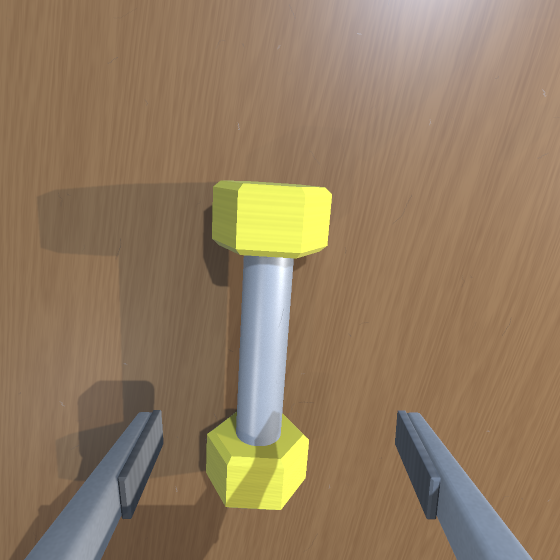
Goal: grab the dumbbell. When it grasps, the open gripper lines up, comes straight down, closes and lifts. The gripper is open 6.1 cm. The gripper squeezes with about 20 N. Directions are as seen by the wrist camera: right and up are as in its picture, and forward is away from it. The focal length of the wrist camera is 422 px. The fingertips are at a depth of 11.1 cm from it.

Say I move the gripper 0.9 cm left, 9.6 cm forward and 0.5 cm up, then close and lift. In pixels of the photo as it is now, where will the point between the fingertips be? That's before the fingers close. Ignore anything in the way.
(261, 349)

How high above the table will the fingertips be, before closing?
3.1 cm

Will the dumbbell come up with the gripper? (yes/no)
no
